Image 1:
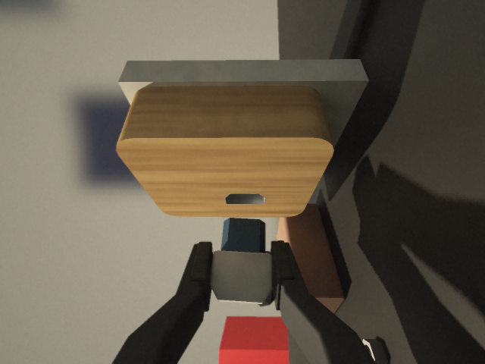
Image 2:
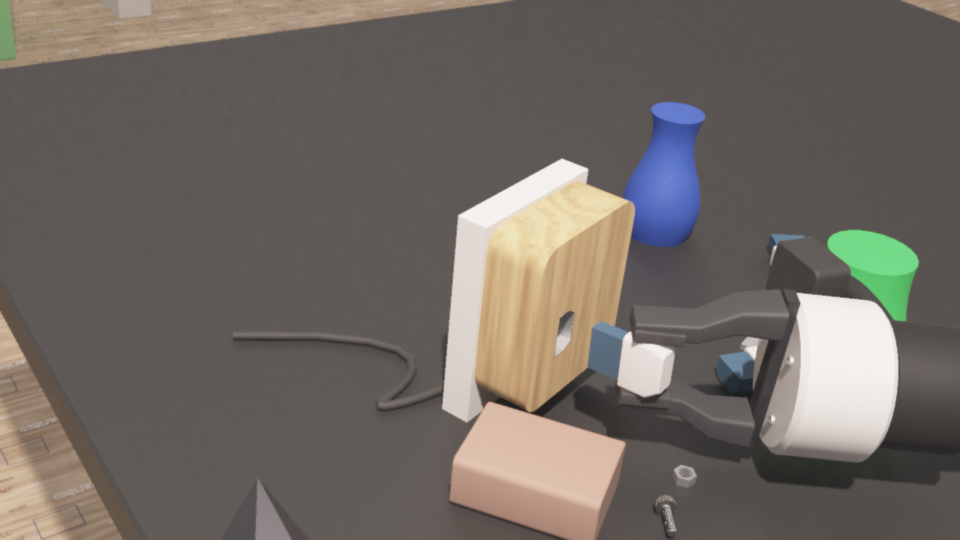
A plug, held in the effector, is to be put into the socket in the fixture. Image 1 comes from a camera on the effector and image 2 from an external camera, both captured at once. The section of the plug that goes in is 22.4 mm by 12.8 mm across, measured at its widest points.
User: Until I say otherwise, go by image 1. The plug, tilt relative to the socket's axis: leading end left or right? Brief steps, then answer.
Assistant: Leading end at [244, 222]
30 mm back along its center line: [241, 282]
If it were straight, that would be at [244, 282]
The difference has a component of 3.2 px left
At about 2.11 px/mm, that's 3.2 / 2.11 = 1.5 mm
Its rear end leans asin(1.5 / 30) = 3° that way, so its leading end points right
So: Right
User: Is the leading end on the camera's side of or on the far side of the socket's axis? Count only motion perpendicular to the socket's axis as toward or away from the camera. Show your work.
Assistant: Image 1: leading end at [244, 222], socket at [245, 198]
Image 2: leading end at [596, 341], socket at [564, 331]
Let g be the gap along the axis, d the offset away from image 1's camera, and s the offset to the right in image 1
s ≈ -0.1 mm
In image 1 it looks 12.7 mm out along the axis: 0.9 g + 0.44 d = 12.7
In image 2 it looks 15.7 mm out along the axis: 0.92 g - 0.32 d + 0.24 s = 15.7
Solving: g = 15.9 mm, d = -3.6 mm
So: Camera's side
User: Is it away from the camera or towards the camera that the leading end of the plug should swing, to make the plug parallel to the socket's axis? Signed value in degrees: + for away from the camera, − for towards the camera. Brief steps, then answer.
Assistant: If it were straight, the plug would be seen about 69° from end-on
It's seen about 70° from end-on
Its rear end leans 70 - 69 = 1° away from the camera, so its leading end points towards the camera
So: 1
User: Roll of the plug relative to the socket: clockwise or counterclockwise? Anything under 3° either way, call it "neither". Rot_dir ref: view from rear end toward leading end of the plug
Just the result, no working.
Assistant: neither
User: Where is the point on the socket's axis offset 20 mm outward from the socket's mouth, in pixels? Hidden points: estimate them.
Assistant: [244, 232]
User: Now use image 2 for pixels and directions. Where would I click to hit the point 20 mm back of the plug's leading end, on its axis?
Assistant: [632, 357]
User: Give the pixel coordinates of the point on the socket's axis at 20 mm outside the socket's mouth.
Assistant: [599, 348]
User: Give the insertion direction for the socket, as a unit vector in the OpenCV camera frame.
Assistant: [-0.80, -0.37, 0.48]
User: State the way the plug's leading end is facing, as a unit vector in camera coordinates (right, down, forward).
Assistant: [-0.80, -0.33, 0.51]
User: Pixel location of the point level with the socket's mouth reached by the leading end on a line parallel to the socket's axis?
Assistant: [568, 328]
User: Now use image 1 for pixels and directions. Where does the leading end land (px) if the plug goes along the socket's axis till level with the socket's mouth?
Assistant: [244, 196]
